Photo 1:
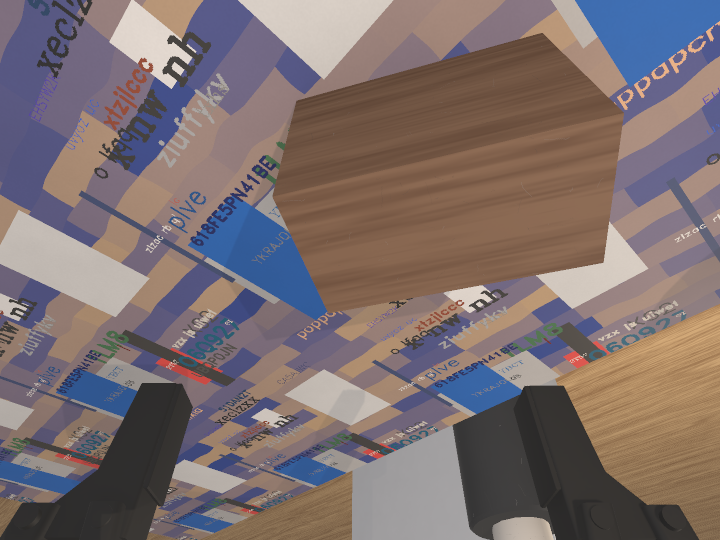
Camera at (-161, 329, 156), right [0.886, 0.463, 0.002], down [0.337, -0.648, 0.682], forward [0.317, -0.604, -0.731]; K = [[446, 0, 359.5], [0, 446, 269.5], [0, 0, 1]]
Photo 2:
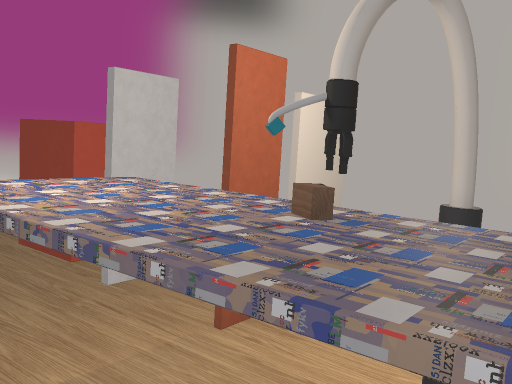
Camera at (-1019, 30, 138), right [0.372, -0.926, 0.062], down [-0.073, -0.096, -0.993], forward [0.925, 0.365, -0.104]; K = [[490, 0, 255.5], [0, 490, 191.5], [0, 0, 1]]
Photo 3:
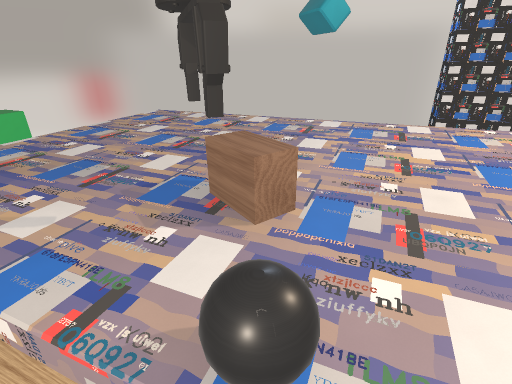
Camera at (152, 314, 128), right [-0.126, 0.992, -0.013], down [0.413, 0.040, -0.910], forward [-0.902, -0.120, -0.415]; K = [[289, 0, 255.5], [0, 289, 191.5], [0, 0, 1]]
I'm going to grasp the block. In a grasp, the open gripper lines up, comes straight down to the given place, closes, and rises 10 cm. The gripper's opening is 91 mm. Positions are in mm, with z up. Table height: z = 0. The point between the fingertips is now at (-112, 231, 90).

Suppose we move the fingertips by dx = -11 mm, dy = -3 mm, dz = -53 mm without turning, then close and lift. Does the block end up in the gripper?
No.

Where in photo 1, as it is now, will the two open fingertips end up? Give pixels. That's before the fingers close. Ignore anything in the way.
(196, 260) and (450, 262)

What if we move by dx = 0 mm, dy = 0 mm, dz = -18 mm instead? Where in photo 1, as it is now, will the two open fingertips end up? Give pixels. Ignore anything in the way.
(204, 343) and (503, 346)

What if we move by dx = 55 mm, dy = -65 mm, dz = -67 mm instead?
(304, 366) and (481, 367)
